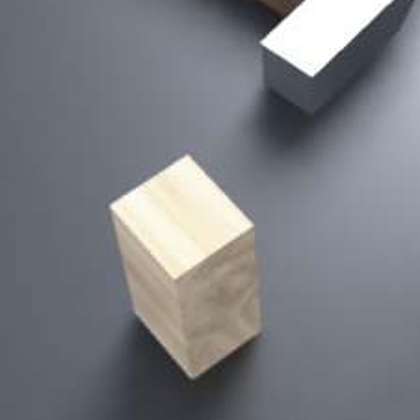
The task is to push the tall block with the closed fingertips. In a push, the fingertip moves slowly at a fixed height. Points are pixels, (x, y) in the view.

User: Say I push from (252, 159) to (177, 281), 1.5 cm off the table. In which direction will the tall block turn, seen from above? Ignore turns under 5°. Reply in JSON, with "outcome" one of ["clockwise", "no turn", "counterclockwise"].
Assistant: {"outcome": "counterclockwise"}

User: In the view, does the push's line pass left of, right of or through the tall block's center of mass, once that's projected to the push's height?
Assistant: Left of it

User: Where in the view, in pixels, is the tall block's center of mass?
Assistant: (190, 271)
